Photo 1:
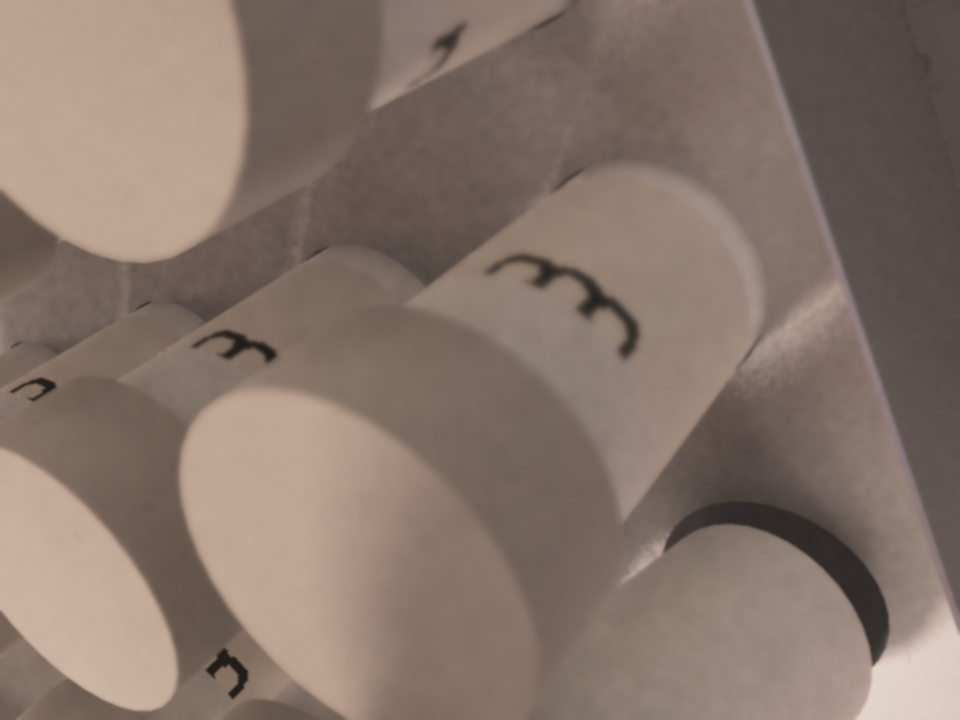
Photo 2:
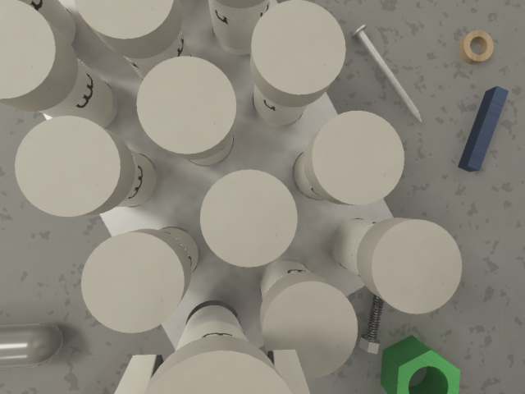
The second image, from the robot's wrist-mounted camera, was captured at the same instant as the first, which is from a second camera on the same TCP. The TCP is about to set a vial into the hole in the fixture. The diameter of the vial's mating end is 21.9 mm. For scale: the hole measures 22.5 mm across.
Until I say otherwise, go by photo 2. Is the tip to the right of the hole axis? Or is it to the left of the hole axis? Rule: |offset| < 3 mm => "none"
none

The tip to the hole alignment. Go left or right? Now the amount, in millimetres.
0.3 mm left

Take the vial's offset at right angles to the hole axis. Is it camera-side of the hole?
No.

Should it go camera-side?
Yes.

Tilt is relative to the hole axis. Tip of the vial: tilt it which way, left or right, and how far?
3° to the right

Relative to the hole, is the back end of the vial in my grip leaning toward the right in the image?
Yes

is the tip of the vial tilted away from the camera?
yes

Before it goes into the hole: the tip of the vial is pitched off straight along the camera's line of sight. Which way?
Away from the lens
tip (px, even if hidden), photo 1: (764,627)
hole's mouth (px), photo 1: (769,597)
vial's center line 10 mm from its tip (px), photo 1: (706,680)
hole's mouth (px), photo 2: (213,327)
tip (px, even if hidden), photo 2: (212,334)
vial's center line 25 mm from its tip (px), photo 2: (213,351)
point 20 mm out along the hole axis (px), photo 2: (207,352)
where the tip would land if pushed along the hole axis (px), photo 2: (213,329)
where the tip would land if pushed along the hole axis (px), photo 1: (778,600)
